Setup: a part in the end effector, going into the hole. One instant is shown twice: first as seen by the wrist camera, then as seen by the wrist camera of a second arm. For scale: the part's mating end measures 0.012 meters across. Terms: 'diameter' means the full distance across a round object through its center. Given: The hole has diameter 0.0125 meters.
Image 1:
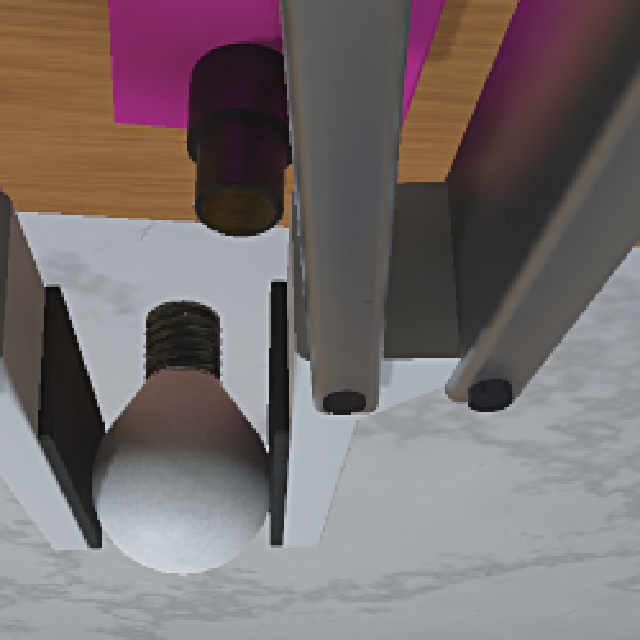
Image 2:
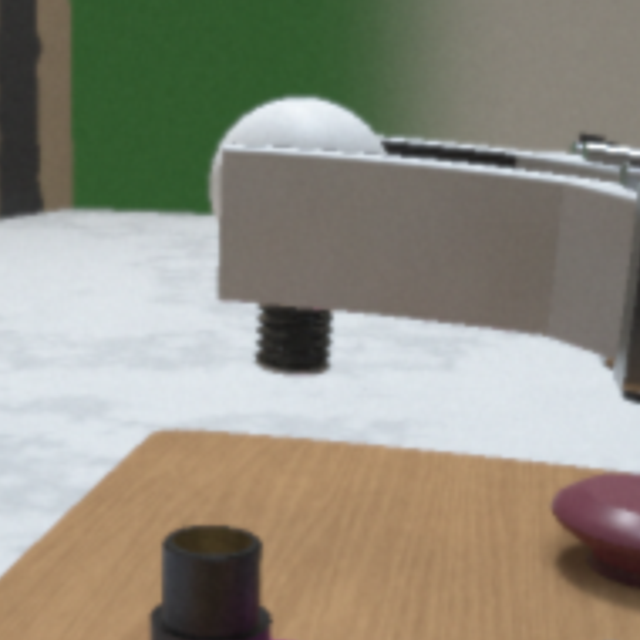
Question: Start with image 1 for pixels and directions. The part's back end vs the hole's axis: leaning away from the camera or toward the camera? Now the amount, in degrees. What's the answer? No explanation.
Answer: 2 degrees toward

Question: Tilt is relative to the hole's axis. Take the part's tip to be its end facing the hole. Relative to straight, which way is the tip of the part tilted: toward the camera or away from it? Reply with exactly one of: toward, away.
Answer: away

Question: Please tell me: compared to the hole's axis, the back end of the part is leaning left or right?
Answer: right

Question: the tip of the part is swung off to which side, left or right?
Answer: left
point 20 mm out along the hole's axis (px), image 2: (214, 416)
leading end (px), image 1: (183, 319)
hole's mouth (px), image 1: (238, 211)
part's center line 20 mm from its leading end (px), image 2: (299, 238)
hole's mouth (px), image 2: (212, 540)
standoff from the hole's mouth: 27 mm

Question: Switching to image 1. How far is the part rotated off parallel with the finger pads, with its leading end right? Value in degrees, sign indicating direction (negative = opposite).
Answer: 0

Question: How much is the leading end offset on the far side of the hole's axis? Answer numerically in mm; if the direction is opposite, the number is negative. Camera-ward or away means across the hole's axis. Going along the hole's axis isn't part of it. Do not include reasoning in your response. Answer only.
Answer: -10

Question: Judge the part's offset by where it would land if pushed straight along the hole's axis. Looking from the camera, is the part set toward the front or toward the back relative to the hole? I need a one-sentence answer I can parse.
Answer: It is set toward the front.
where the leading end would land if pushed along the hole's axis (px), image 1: (192, 170)

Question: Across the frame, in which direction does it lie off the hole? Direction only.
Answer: left

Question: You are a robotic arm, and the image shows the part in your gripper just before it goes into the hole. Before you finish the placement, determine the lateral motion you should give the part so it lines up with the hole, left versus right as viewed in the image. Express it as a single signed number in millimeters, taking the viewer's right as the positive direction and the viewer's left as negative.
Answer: +8 mm
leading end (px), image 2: (292, 366)
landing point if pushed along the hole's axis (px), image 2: (286, 530)

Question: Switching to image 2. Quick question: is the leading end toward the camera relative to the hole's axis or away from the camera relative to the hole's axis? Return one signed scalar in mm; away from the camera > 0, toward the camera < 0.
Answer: 6

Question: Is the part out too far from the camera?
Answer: Yes
